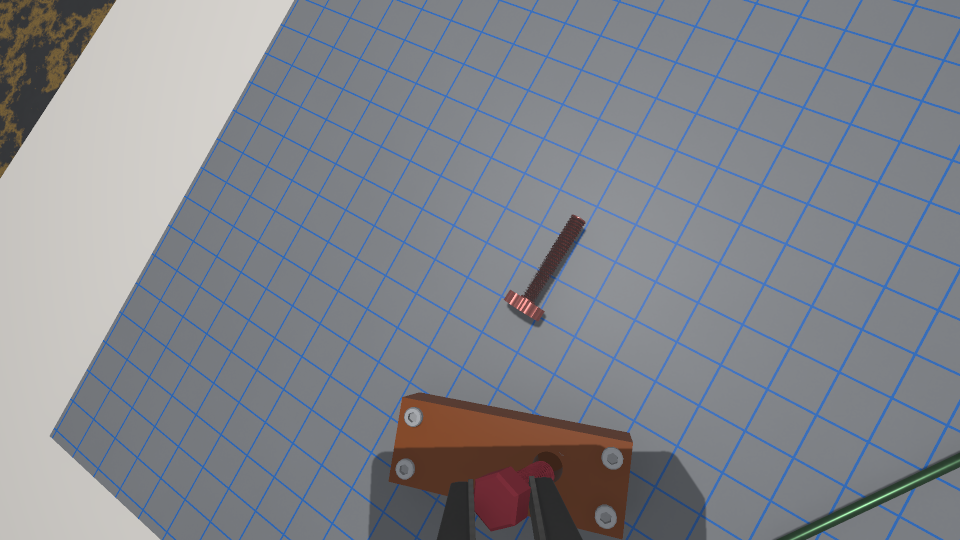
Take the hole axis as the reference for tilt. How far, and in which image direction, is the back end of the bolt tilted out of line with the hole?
18° to the left
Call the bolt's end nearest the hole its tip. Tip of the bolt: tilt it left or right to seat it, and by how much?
Left by 18°
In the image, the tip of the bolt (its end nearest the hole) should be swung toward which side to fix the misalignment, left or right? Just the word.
left
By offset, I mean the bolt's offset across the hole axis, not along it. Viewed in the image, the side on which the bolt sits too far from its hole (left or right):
Left
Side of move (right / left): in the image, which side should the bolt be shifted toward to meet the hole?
Right
